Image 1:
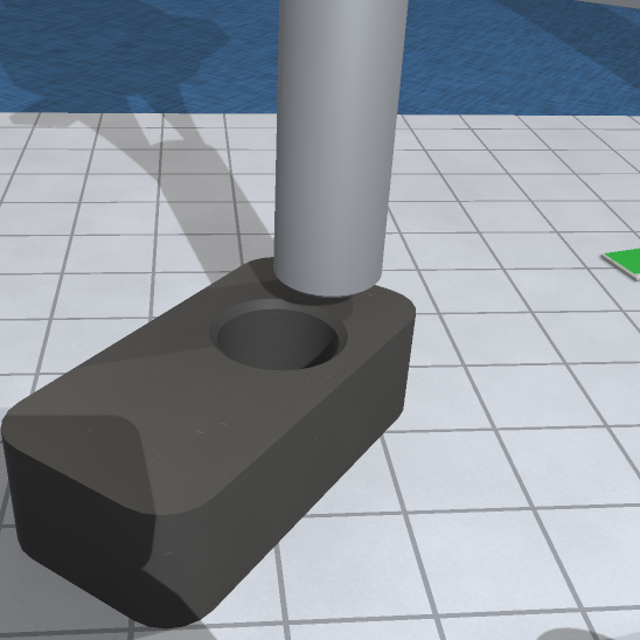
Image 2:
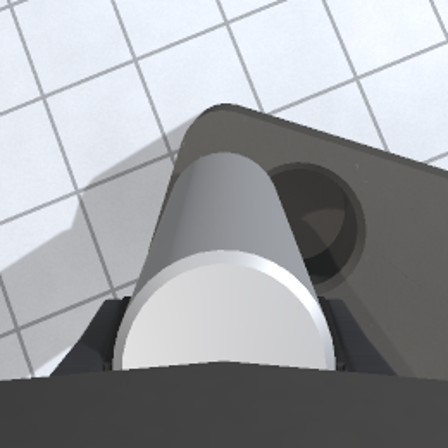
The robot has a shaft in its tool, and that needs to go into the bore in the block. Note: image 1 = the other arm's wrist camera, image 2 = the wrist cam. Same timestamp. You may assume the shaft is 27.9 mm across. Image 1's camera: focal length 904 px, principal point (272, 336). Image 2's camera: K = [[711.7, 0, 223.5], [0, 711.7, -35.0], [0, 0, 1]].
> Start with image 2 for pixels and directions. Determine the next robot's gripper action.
Tilt the shaft's tail end 2° left, pivoting on its leading end. Shift the shaft 20.0 mm right and 6.9 mm down in the image. Then guide it straight in.
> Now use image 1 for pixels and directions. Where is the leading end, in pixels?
(327, 273)
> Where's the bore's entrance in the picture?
(278, 332)
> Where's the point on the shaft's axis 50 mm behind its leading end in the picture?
(338, 81)
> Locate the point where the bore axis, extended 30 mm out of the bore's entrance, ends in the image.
(283, 220)
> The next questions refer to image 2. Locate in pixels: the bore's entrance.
(300, 229)
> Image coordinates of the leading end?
(223, 207)
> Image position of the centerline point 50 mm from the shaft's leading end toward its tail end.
(223, 265)
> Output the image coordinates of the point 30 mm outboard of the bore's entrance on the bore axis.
(310, 261)
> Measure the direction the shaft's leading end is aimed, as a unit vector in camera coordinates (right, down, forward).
[0.00, 0.12, 0.99]
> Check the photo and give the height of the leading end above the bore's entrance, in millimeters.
8.0 mm
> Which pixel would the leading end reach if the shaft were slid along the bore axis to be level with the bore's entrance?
(225, 201)
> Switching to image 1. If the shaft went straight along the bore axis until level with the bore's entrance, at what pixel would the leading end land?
(325, 300)
